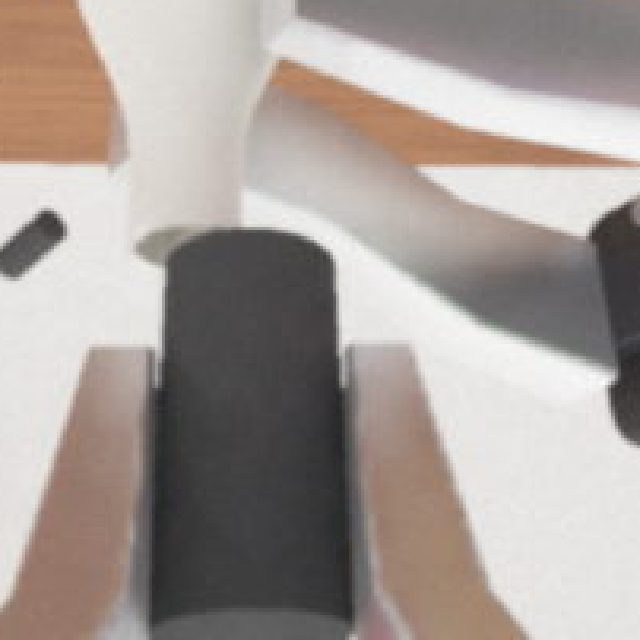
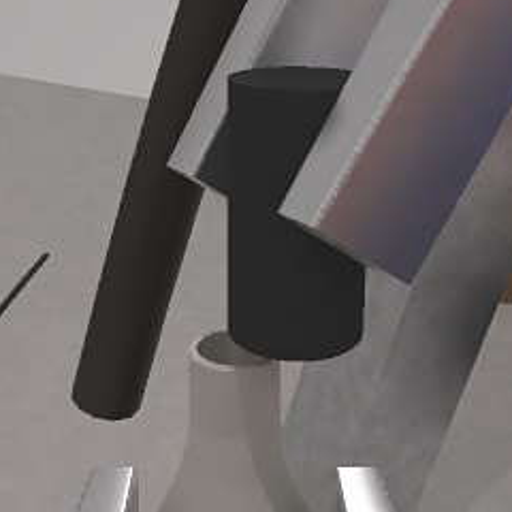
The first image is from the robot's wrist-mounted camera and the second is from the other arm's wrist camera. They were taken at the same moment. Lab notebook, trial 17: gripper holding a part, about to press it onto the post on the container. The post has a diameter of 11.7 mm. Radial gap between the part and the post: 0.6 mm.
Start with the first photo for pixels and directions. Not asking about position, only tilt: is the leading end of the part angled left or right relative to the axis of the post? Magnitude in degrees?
0 degrees
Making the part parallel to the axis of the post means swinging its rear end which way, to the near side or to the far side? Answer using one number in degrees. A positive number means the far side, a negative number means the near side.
0
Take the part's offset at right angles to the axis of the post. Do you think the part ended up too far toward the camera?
Yes
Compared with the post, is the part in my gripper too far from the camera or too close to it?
It's too close to the camera.
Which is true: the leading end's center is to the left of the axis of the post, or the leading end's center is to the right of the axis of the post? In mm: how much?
6.5 mm right
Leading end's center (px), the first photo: (250, 264)
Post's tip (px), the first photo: (183, 249)
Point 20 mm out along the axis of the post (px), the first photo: (176, 458)
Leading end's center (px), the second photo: (294, 330)
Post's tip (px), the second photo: (234, 347)
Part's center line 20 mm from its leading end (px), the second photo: (298, 172)
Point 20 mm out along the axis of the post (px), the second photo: (234, 195)
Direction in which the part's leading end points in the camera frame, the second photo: [0.00, 0.96, 0.27]
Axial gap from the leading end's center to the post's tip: 3.7 mm
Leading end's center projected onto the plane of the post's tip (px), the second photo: (294, 358)
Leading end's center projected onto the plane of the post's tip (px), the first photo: (250, 228)
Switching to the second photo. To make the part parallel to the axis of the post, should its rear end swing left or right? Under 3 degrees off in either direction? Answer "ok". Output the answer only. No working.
ok
